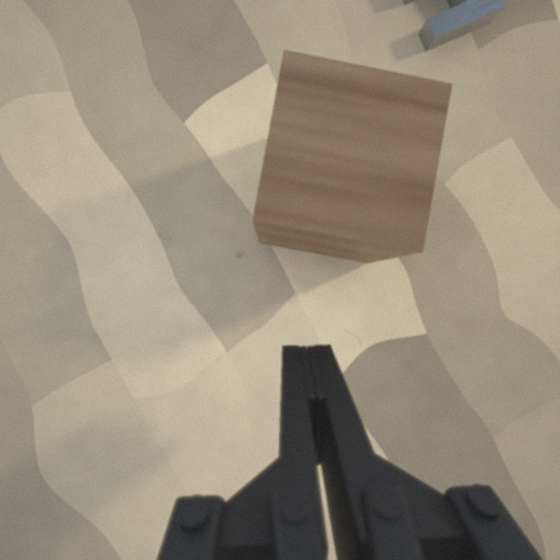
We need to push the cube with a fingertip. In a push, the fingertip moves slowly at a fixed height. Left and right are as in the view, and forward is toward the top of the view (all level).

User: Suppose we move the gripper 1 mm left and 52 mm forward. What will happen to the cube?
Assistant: It slides, and turns clockwise by about 15° (seen from above).
